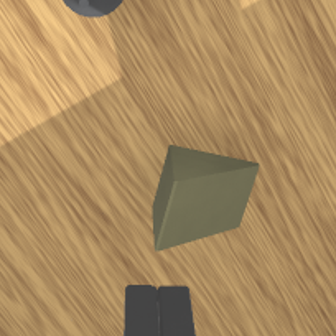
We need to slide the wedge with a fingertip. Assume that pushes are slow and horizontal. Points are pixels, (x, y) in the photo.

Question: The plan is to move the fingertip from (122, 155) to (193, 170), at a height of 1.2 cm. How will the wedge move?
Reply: It slides, and turns clockwise by about 25° (seen from above).
